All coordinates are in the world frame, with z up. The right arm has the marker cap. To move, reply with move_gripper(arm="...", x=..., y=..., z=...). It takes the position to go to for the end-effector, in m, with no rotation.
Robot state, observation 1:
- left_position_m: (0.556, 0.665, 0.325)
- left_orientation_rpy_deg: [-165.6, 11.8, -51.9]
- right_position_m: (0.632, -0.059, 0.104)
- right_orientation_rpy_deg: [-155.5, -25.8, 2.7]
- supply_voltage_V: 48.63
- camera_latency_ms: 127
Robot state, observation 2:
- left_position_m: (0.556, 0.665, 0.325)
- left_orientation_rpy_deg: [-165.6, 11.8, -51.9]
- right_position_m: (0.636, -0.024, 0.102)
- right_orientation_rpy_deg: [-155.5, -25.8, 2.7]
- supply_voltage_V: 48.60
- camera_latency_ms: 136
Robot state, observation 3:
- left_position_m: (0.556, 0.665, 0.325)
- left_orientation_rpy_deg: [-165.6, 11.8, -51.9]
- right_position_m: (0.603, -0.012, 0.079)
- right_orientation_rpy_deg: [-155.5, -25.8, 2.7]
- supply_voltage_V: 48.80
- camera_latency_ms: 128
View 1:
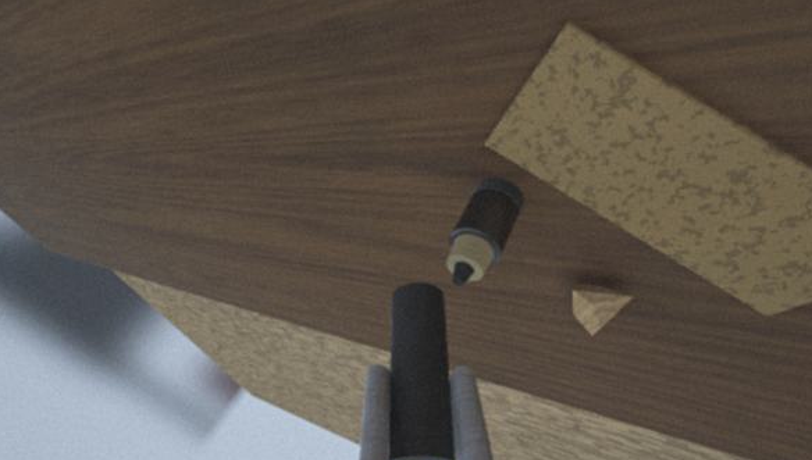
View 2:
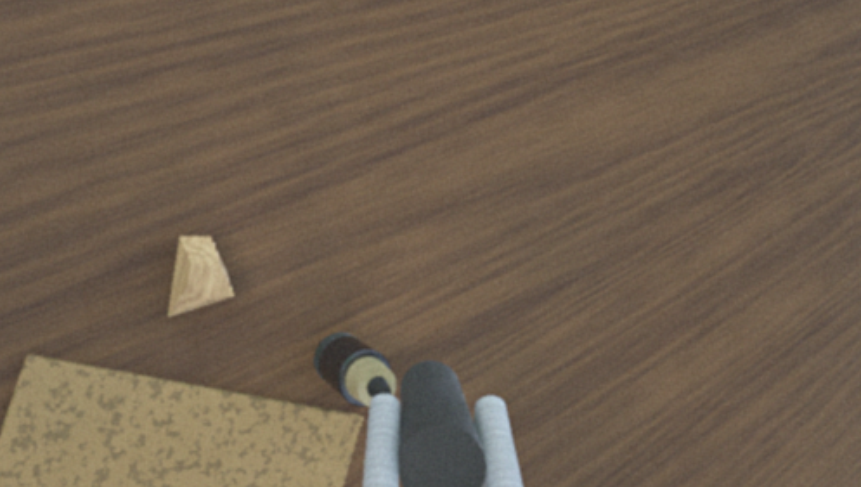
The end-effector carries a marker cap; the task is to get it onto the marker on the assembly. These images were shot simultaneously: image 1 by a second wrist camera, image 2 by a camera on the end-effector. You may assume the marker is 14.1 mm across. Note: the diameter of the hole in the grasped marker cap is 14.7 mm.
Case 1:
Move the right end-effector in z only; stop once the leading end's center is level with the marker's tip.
move_gripper(arm="right", x=0.603, y=-0.012, z=0.070)
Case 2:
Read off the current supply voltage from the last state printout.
48.80 V
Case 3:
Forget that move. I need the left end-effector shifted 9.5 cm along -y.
move_gripper(arm="left", x=0.556, y=0.570, z=0.325)
